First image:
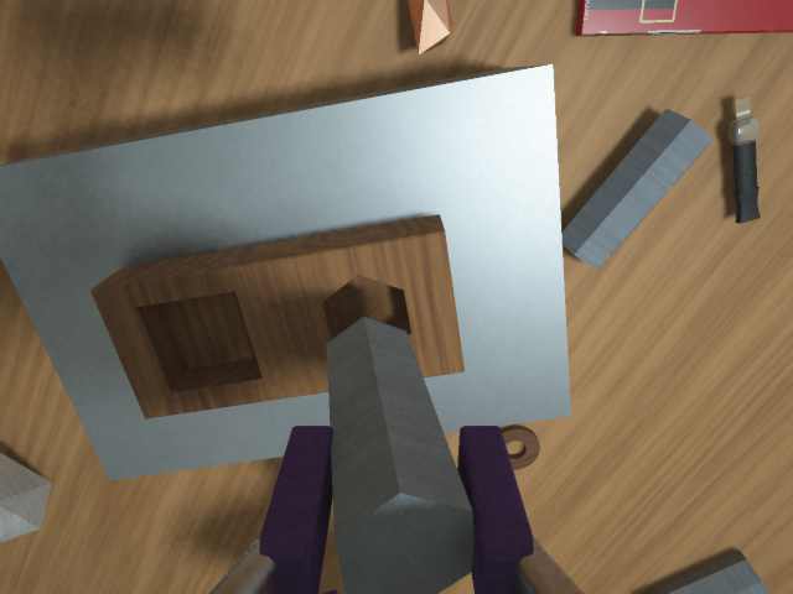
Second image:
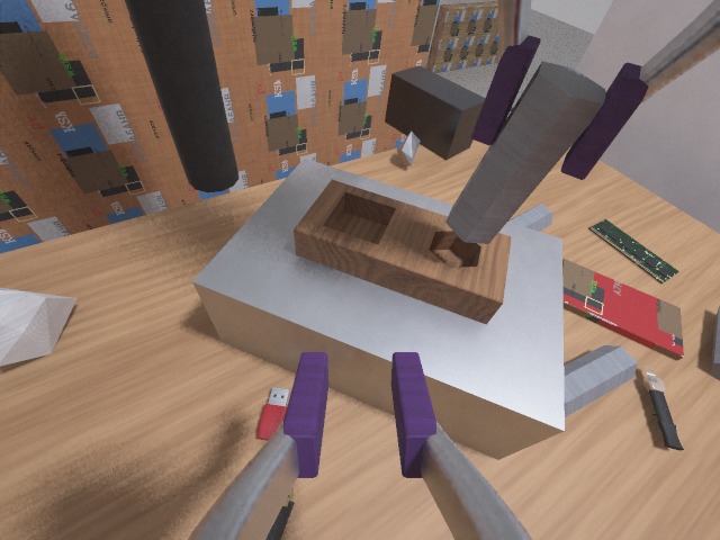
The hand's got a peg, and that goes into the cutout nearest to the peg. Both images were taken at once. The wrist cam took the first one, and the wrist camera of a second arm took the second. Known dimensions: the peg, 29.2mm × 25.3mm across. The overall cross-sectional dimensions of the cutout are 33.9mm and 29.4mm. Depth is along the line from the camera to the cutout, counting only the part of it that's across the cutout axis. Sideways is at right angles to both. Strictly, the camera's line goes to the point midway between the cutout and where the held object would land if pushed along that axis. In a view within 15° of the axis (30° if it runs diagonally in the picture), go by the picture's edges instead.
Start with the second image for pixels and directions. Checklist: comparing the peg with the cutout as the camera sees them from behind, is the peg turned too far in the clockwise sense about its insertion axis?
Yes

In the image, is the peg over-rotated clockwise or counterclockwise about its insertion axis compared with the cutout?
clockwise

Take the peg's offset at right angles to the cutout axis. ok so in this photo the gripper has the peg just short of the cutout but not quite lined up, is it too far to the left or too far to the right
too far to the right

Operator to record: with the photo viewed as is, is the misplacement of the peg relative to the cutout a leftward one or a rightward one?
Rightward

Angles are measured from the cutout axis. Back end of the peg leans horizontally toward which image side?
Right

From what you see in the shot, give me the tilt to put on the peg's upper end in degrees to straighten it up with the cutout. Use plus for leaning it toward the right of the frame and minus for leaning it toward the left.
-8.1°

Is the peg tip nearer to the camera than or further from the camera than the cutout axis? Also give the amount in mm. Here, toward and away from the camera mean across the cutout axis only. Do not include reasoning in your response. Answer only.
Nearer, 3.3 mm

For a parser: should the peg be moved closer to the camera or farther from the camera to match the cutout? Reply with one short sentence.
It should be moved farther from the camera.
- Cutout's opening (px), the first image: (367,318)
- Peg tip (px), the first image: (369,357)
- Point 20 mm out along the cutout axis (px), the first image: (363,344)
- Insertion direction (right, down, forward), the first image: [0.00, -0.39, 0.92]
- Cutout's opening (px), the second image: (455,248)
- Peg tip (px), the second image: (469,225)
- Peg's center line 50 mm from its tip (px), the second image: (526,146)
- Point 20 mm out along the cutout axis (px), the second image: (466,224)
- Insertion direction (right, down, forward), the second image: [-0.09, 0.62, 0.78]
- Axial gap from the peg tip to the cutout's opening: 22.9 mm
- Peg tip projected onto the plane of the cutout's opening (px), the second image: (456,252)
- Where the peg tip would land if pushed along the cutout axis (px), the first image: (372,326)
